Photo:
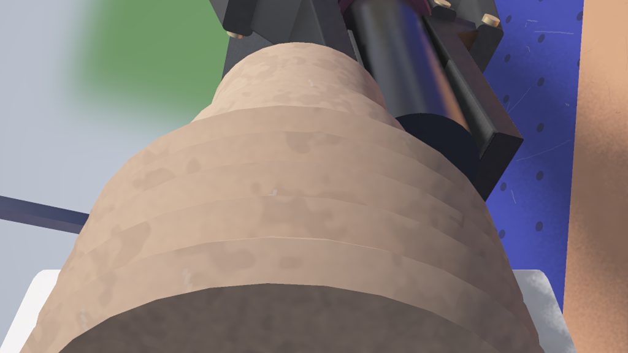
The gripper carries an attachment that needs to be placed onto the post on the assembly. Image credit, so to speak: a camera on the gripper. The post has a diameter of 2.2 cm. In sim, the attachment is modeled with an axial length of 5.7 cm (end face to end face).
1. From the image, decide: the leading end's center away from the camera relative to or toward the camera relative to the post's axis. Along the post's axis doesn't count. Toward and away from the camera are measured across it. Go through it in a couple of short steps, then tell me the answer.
Leading end at (299, 125), post at (415, 168)
Gap along the axis ≈ 2.2 mm
Pushed straight on, it lands at (299, 119)
Its miss has a component of 63.4 px toward the camera
Scale that way ≈ 5.04 px/mm
Offset = 63.4 / 5.04 = 12.6 mm
Answer: toward
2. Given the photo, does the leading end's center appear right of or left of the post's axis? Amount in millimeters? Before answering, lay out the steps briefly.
Leading end at (299, 125), post at (415, 168)
Gap along the axis ≈ 2.2 mm
Pushed straight on, it lands at (299, 119)
Its miss has a component of 109.5 px left
Scale that way ≈ 5.93 px/mm
Offset = 109.5 / 5.93 = 18.5 mm
Answer: left, 18.5 mm
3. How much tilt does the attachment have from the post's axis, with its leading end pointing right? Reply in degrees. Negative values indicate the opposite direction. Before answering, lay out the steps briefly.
Leading end at (299, 125)
30 mm back along its center line: (293, 249)
If it were straight, that would be at (293, 249)
The difference has a component of 0.0 px left
At about 8.28 px/mm, that's 0.0 / 8.28 = 0.0 mm
Its back end leans asin(0.0 / 30) = 0° that way
Answer: 0
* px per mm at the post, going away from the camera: 4.7
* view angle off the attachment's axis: 30 degrees
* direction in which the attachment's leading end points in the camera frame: [0.00, -0.57, 0.82]
